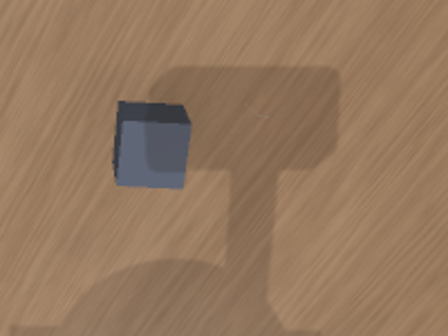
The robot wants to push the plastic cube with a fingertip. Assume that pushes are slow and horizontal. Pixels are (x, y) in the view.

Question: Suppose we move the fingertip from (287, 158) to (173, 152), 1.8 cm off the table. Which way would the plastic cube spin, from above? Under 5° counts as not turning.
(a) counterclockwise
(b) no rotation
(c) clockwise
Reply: b
